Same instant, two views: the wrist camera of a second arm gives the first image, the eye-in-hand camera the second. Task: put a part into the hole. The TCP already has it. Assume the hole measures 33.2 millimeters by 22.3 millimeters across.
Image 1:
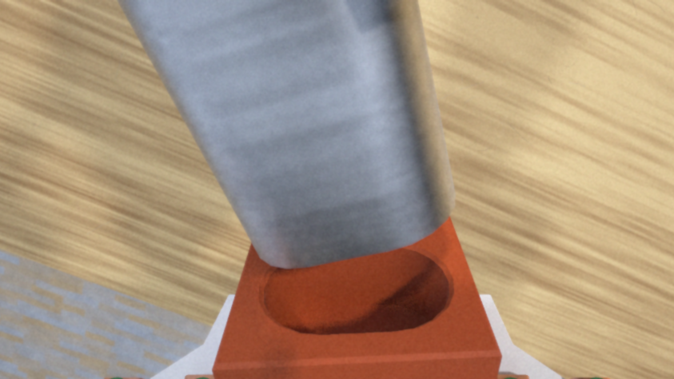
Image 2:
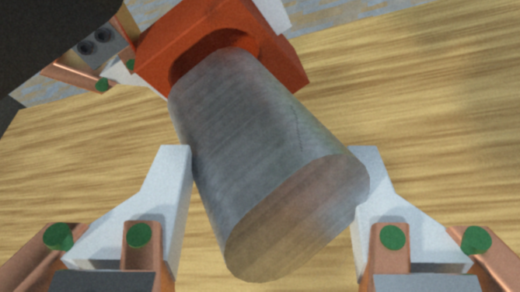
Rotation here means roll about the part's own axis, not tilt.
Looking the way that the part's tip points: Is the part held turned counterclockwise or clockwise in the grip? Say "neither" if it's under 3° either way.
counterclockwise
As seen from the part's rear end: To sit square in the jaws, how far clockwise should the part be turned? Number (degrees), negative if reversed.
33
